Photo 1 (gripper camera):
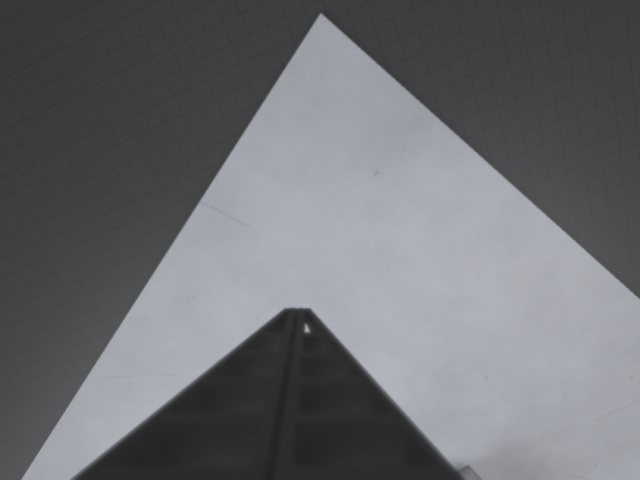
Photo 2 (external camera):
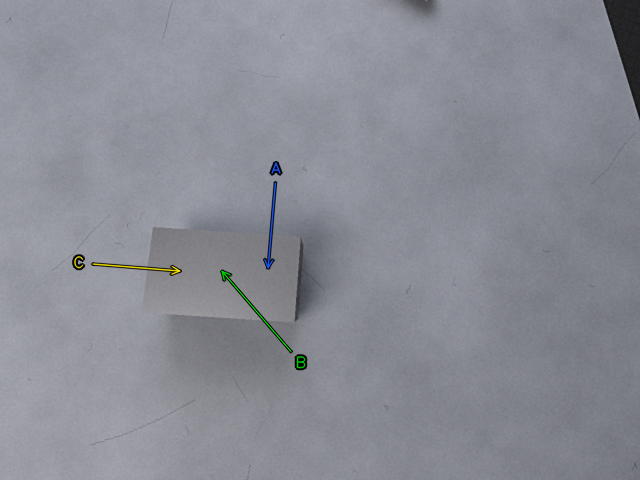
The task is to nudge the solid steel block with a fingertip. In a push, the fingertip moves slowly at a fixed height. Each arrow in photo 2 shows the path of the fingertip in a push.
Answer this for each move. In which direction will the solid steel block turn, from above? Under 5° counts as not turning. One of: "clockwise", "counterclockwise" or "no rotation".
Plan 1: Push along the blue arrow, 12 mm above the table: clockwise
